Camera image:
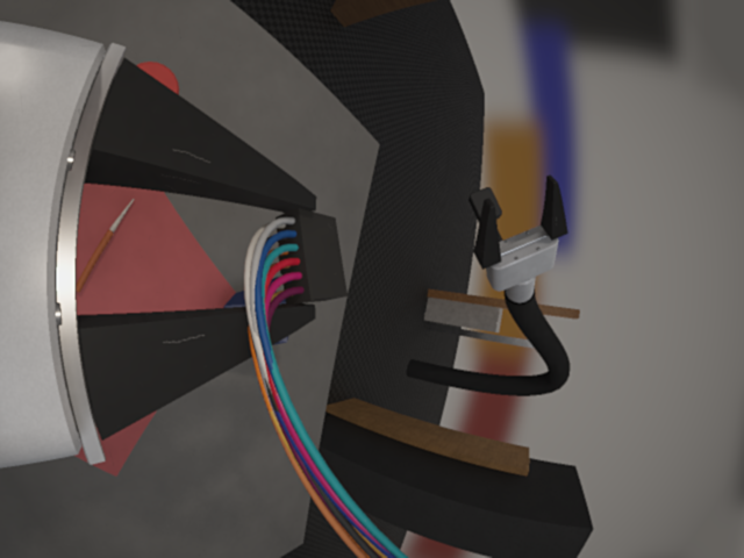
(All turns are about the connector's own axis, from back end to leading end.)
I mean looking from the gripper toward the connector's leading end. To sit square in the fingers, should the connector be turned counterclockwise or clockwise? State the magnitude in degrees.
clockwise, 11 deg
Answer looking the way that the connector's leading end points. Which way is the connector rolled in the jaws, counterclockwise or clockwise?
counterclockwise
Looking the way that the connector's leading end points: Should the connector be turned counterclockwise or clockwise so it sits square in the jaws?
clockwise
